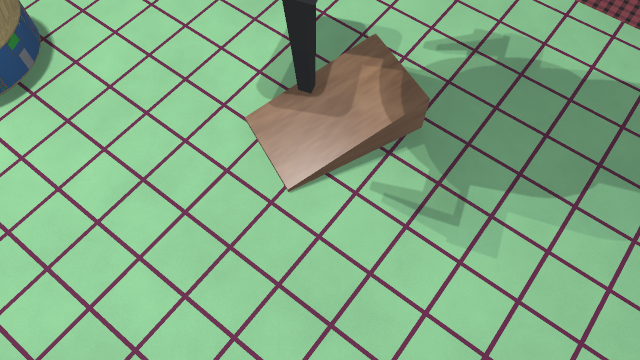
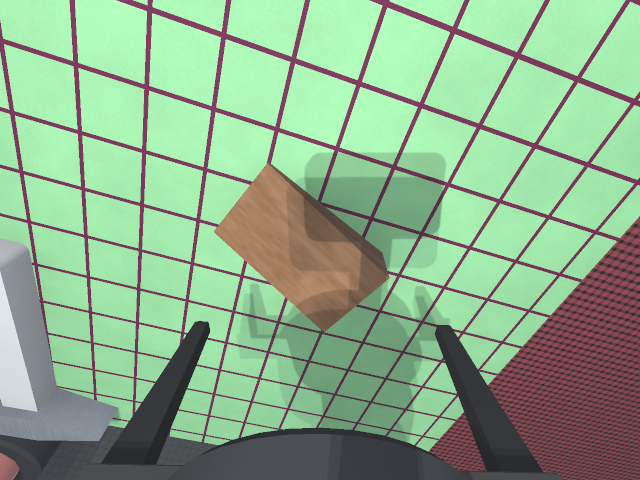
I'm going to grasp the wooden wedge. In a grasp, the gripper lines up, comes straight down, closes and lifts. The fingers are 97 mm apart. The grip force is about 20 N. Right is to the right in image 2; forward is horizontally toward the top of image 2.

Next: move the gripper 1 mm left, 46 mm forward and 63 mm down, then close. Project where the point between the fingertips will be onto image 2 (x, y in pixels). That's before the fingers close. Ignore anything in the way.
(322, 176)

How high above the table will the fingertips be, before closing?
12 mm

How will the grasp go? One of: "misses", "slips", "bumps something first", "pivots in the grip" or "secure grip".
misses

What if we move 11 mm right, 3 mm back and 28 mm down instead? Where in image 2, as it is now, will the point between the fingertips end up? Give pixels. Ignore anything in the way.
(345, 291)

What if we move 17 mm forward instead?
(322, 296)
